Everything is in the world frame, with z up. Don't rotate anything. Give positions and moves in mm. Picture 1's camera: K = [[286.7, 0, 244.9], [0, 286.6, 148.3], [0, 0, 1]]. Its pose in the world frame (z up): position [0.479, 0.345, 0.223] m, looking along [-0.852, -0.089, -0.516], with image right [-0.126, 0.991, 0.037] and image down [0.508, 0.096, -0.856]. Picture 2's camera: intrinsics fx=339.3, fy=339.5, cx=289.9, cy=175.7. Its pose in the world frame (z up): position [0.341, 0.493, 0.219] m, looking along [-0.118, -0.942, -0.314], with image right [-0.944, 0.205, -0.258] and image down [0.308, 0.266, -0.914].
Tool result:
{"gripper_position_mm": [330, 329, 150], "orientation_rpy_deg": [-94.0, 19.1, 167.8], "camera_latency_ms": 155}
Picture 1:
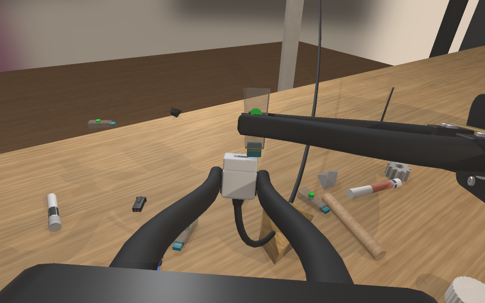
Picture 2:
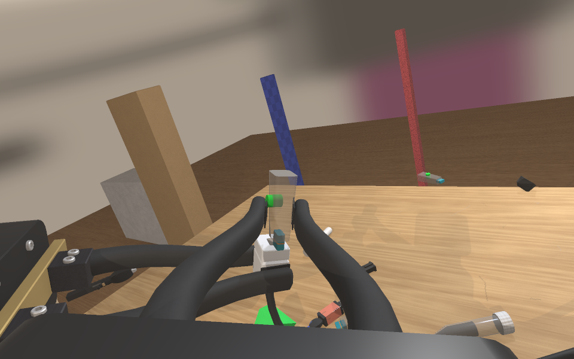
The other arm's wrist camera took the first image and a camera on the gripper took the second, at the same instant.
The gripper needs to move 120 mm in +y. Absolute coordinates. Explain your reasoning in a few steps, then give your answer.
Now at [330, 329, 150]
Move by [0, 120, 0]
x: 330 + 0 = 330
y: 329 + 120 = 449
z: 150 + 0 = 150
So: [330, 449, 150]
